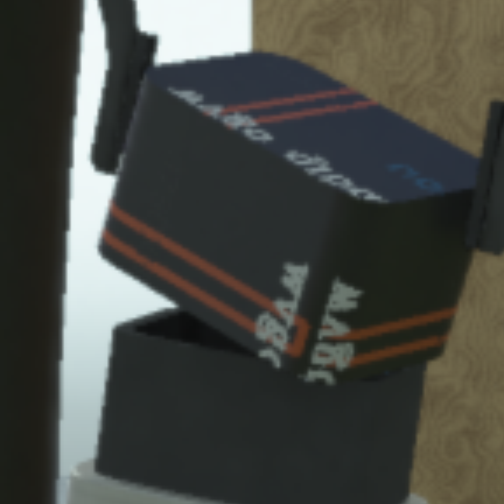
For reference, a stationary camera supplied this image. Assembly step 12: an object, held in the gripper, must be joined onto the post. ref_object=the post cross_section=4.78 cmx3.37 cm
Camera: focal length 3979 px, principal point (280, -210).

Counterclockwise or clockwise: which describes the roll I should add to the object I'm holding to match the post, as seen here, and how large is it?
Counterclockwise, 18°.
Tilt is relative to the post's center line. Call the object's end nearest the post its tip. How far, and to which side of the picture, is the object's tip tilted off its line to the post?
8° to the left
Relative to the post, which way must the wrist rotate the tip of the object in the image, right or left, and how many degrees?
Right, 8 degrees
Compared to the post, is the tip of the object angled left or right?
Left.
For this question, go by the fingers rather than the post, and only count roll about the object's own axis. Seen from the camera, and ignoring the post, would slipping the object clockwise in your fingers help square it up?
No
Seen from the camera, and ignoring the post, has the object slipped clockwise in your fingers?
Yes
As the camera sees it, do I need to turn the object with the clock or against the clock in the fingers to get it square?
against
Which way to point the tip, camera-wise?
Toward the camera.
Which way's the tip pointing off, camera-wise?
Away from the camera.
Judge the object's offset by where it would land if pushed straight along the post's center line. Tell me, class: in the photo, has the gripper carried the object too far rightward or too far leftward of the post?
It has carried it too far leftward.
